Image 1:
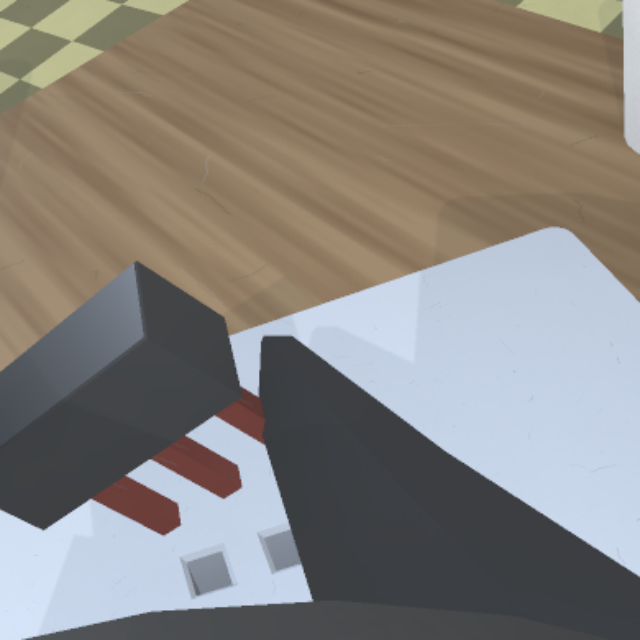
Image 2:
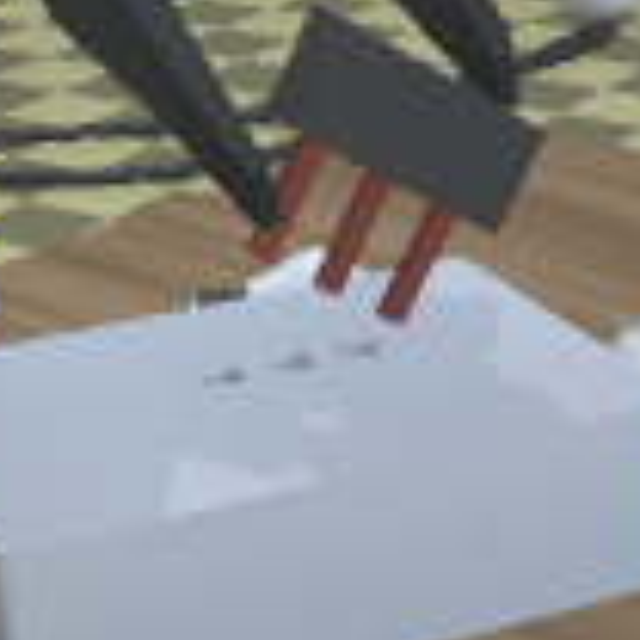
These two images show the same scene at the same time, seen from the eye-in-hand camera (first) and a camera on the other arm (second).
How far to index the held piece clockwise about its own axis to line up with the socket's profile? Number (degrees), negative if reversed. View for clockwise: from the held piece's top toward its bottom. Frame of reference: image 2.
-8

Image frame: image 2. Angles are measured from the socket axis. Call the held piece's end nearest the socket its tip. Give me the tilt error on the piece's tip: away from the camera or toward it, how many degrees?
Toward the camera, 12°

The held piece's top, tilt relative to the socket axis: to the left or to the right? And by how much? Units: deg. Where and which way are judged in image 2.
right, 29°

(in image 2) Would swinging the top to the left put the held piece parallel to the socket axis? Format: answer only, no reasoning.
yes

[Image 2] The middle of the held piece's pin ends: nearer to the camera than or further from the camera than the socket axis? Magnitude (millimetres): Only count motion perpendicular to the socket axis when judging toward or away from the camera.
nearer, 1.9 mm
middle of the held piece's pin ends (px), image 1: [230, 482]
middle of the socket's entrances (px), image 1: [287, 545]
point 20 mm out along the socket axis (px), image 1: [258, 462]
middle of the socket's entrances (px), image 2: [290, 361]
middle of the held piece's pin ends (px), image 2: [325, 289]
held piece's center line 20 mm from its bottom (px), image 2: [384, 166]
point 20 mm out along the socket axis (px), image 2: [285, 234]
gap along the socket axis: 12.1 mm
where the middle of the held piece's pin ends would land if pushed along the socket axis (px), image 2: [327, 364]
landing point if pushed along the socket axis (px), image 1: [249, 530]

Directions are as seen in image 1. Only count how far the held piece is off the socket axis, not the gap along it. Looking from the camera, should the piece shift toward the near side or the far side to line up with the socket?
Near side
